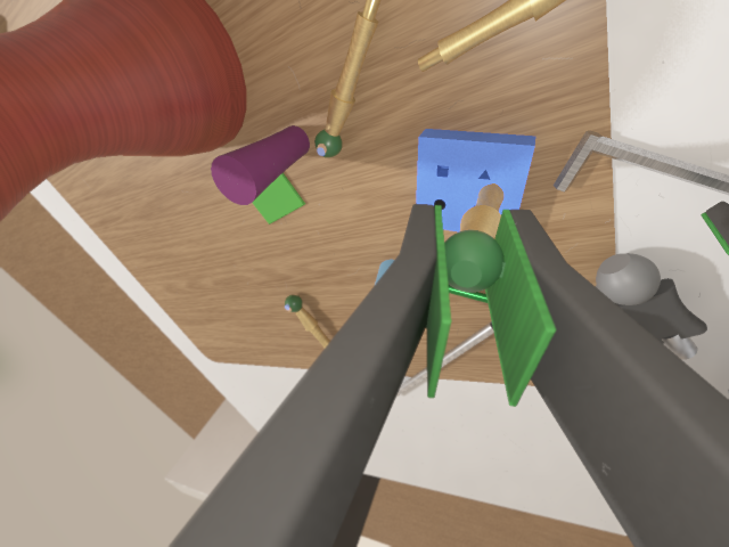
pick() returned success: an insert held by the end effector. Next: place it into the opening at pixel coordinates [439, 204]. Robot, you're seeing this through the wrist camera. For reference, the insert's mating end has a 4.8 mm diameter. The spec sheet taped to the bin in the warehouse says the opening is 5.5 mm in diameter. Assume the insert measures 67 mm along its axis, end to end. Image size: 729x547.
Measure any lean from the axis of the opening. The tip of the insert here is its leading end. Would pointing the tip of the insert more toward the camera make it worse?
No
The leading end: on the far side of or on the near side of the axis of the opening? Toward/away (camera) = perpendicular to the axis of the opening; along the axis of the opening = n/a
near side
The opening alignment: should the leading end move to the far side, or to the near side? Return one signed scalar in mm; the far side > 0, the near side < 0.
+24
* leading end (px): (492, 190)
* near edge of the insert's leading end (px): (495, 183)
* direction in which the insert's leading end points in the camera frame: [0.37, -0.44, 0.82]
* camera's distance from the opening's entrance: 16.3 cm
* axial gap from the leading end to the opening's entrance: 21 mm
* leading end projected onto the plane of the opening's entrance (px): (499, 166)
